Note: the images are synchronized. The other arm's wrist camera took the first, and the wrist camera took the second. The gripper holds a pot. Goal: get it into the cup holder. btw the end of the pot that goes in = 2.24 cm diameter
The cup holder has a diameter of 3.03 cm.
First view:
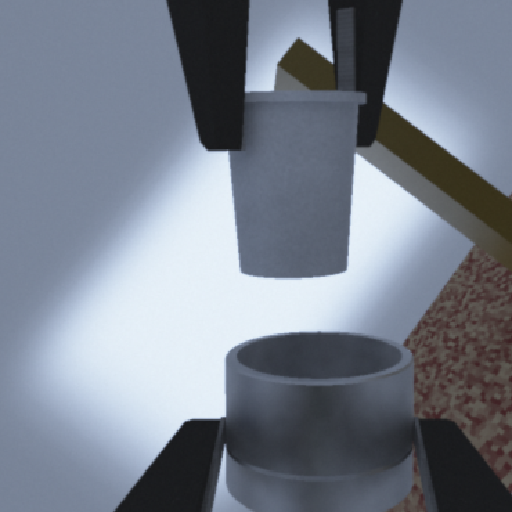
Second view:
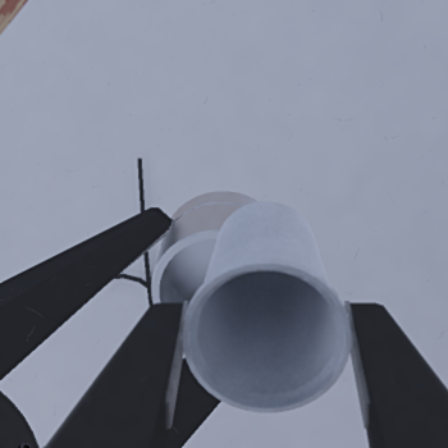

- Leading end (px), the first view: (293, 269)
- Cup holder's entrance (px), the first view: (319, 353)
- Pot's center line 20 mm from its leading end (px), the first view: (292, 173)
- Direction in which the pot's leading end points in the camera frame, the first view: [0.01, 1.00, 0.05]
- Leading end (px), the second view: (266, 246)
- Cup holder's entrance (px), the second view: (219, 293)
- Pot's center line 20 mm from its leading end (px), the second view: (266, 292)
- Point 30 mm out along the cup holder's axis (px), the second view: (211, 370)
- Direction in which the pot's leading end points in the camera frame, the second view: [0.02, -0.24, 0.97]
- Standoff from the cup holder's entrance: 11.8 mm
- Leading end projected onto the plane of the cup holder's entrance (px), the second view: (265, 223)
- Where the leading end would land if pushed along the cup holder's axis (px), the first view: (293, 325)
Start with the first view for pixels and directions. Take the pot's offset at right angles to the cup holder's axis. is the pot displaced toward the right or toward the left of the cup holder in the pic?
toward the left
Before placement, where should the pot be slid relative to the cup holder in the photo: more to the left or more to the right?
It should be slid more to the right.
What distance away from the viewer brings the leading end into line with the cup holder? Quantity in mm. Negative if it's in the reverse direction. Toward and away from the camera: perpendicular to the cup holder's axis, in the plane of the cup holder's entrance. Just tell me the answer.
-21.9
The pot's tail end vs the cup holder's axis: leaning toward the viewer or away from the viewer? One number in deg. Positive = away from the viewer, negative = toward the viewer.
1
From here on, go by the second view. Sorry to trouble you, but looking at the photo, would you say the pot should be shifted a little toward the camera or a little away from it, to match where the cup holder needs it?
away
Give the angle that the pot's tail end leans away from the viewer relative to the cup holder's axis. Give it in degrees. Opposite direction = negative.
-1
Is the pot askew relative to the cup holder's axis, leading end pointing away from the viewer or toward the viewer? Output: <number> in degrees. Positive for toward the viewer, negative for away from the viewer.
-1
